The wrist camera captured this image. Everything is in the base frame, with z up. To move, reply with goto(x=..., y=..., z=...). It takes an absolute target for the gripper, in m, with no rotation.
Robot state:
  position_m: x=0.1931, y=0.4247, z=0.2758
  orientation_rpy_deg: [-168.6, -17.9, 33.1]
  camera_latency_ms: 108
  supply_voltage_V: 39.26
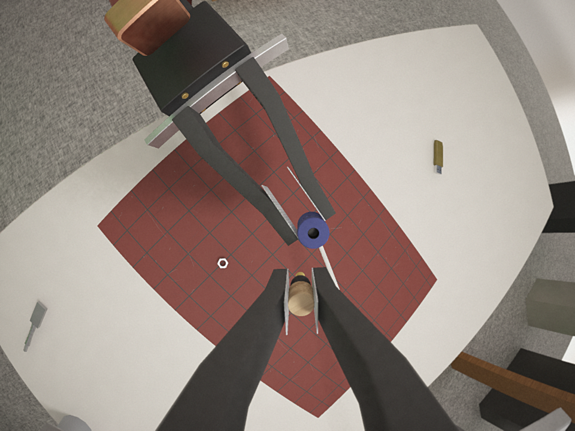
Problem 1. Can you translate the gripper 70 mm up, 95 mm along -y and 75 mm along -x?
goto(x=0.1181, y=0.3297, z=0.3458)
